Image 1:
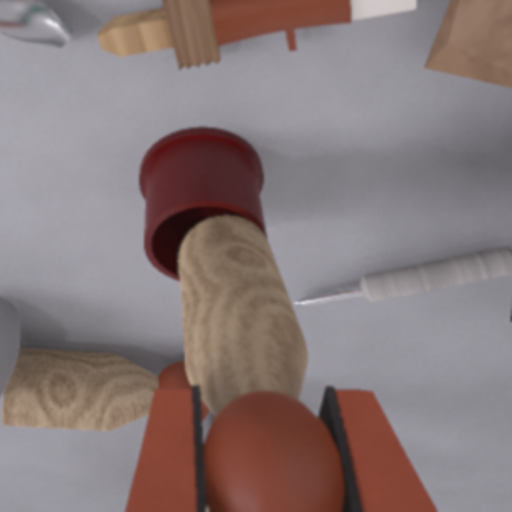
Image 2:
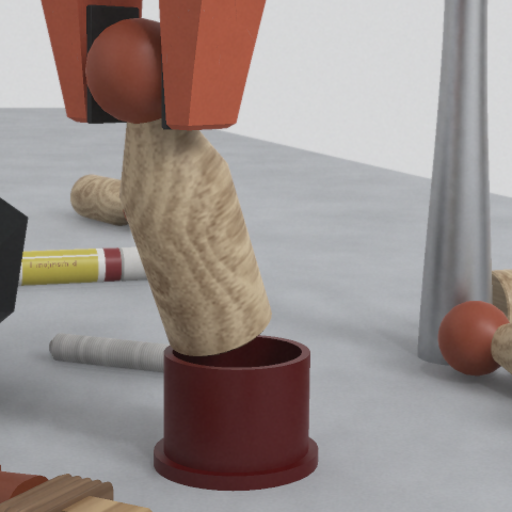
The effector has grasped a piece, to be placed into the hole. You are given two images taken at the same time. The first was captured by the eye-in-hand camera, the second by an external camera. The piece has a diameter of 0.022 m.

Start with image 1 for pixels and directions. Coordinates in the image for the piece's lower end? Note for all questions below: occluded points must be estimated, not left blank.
(225, 259)
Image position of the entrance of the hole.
(205, 245)
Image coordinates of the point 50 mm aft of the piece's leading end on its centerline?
(261, 431)
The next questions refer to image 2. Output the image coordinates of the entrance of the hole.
(237, 351)
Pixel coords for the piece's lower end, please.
(220, 327)
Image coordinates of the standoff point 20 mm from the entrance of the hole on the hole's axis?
(238, 254)
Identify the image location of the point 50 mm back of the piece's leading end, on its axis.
(150, 106)
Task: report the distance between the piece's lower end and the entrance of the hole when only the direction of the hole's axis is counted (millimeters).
4.2 mm
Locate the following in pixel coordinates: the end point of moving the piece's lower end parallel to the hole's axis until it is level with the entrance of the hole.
(220, 347)
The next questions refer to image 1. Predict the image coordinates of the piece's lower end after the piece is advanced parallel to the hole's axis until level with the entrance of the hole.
(223, 244)
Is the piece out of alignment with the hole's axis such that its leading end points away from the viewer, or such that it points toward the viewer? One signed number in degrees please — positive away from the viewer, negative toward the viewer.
23
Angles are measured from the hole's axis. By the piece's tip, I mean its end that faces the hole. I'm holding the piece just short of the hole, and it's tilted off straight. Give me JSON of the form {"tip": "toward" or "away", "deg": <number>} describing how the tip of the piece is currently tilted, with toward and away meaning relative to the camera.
{"tip": "away", "deg": 23}
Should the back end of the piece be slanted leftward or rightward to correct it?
It should be slanted leftward.
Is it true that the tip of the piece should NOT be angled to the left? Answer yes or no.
yes
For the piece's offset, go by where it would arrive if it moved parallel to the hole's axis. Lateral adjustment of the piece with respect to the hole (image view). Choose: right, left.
Left
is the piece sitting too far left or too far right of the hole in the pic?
too far right
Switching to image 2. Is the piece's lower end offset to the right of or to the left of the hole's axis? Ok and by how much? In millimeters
Left, 3.4 mm
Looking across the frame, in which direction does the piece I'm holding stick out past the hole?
To the left.
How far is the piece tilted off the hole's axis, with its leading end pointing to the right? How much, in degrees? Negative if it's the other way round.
16
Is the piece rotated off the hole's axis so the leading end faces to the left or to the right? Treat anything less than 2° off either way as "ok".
Right
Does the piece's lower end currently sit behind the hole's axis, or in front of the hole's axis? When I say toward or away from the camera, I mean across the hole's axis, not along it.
Behind
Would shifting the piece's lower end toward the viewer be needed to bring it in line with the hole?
Yes
